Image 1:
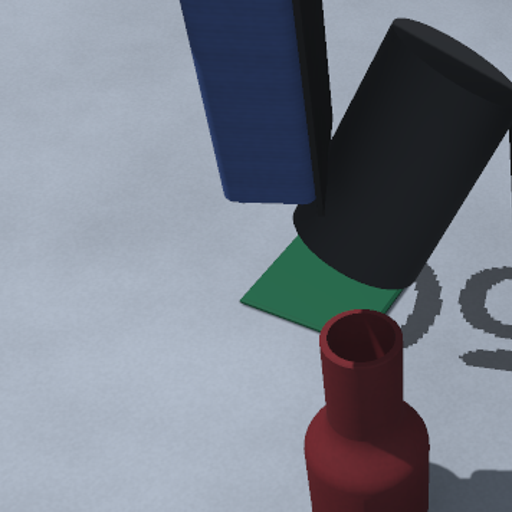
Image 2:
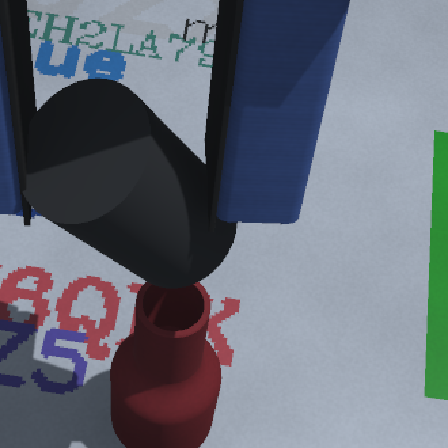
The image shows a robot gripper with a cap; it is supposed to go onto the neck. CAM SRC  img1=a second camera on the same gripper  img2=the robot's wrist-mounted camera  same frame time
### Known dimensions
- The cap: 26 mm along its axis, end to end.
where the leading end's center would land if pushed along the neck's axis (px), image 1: (360, 344)
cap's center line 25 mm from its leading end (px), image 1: (455, 69)
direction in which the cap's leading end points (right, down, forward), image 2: [0.39, 0.16, 0.91]
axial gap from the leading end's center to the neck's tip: 17.5 mm
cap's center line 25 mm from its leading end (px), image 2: (86, 153)
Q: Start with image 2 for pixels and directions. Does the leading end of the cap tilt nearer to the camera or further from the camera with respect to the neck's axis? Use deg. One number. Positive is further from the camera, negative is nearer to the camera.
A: 17
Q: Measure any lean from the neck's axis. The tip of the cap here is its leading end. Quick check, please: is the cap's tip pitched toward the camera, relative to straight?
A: No
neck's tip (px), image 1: (361, 337)
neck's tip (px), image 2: (173, 303)
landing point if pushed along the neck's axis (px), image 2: (173, 295)
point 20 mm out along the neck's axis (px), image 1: (354, 223)
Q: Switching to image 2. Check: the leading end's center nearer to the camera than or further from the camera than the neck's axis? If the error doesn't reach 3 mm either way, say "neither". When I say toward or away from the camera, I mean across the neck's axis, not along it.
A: neither
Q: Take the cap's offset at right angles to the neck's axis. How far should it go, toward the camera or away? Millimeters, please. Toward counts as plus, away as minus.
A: +1.4 mm
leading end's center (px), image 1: (355, 246)
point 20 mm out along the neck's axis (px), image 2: (181, 226)
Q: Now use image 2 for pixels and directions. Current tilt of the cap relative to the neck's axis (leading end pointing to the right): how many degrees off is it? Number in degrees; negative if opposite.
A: 26
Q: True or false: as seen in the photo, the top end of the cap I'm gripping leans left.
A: True
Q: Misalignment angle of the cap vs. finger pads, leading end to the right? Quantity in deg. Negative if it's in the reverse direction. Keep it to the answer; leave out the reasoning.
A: 28
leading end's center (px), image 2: (180, 228)
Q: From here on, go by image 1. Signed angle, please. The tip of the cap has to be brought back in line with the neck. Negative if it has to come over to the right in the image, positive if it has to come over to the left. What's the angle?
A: -29°
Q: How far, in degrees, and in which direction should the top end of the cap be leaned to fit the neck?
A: 29° to the left
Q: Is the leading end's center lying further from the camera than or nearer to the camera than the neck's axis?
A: nearer
